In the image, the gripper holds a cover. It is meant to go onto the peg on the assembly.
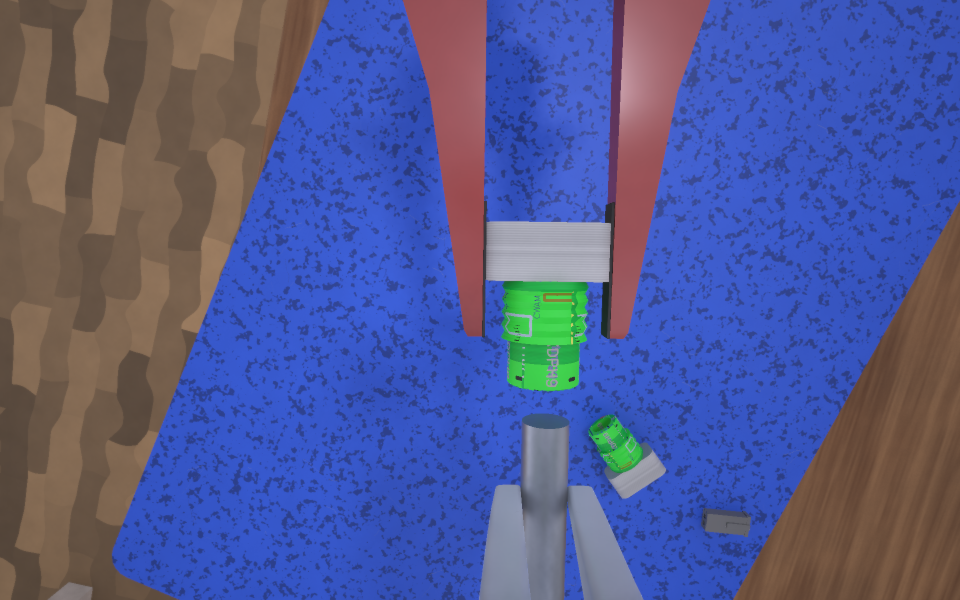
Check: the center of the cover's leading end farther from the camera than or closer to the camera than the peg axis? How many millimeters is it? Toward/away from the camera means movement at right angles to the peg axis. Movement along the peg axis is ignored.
10.5 mm farther

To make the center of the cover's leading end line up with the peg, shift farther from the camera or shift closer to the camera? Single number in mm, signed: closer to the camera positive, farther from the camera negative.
+10.5
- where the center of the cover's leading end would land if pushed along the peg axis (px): (541,407)
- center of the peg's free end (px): (545,420)
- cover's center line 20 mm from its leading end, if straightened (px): (544,306)
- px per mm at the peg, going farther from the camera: 1.3
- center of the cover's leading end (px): (542,381)

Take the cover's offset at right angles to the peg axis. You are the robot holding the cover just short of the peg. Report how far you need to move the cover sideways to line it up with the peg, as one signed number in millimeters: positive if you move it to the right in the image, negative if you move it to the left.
+1.0 mm

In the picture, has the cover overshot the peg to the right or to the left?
It has overshot to the left.
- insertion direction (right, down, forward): [-0.01, 1.00, 0.09]
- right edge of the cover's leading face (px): (578,383)
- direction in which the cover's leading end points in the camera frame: [-0.01, 1.00, 0.09]
